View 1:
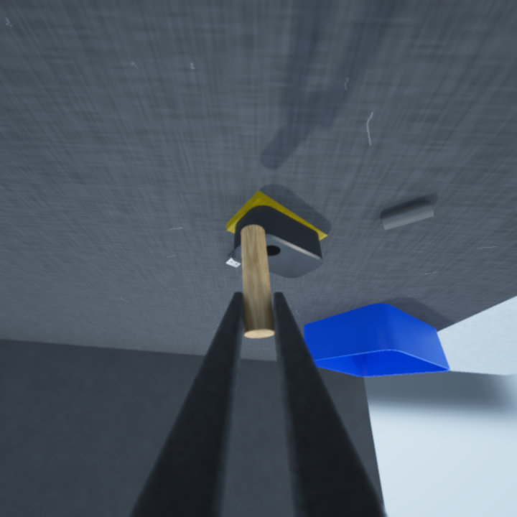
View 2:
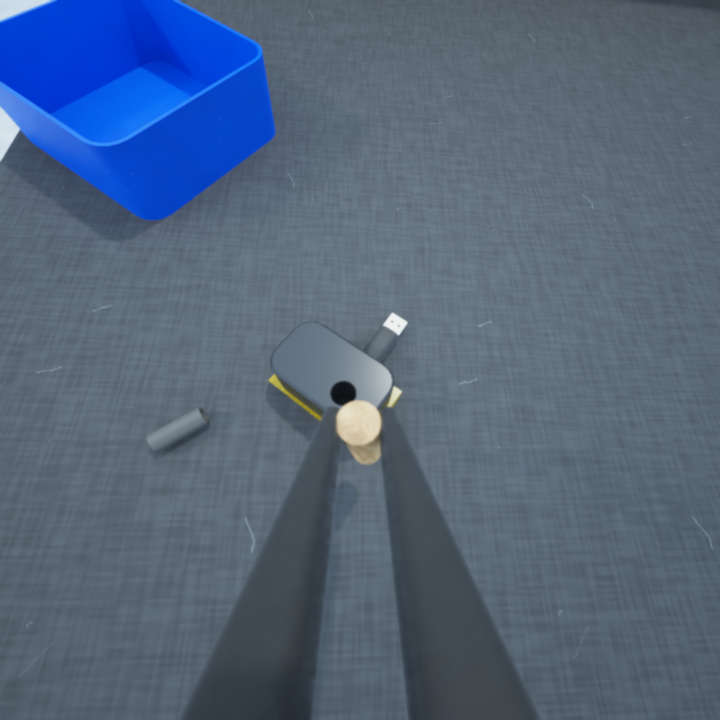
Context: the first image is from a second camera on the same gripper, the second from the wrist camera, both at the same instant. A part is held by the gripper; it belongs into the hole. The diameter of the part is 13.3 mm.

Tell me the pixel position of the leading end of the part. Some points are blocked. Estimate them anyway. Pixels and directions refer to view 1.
(252, 232)
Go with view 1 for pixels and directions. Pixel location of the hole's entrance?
(270, 250)
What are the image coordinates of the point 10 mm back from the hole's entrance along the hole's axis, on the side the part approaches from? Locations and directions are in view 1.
(271, 263)
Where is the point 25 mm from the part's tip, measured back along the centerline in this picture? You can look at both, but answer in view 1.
(255, 271)
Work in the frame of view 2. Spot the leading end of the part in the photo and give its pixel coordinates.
(367, 449)
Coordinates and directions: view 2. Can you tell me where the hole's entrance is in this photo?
(343, 393)
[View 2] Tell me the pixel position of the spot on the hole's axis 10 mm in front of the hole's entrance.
(342, 386)
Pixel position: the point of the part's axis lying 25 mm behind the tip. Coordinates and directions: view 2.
(364, 440)
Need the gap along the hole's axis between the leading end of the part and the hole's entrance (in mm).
7
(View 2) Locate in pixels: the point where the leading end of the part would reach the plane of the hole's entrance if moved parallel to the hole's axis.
(366, 451)
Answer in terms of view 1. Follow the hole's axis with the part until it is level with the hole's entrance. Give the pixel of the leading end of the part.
(252, 223)
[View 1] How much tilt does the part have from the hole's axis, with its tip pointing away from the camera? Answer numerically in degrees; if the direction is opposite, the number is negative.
1
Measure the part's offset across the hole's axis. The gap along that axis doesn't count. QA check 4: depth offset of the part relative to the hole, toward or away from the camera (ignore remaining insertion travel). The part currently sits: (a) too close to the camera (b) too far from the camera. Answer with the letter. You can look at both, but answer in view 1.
a
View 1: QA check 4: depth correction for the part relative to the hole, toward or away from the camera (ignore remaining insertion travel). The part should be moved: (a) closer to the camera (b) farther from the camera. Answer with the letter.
b
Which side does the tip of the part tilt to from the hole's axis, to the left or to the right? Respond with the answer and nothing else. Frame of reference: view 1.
Left
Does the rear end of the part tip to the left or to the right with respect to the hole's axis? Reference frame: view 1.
Right
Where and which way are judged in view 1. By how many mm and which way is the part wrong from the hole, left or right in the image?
11 mm left
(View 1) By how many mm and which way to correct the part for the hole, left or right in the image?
11 mm right
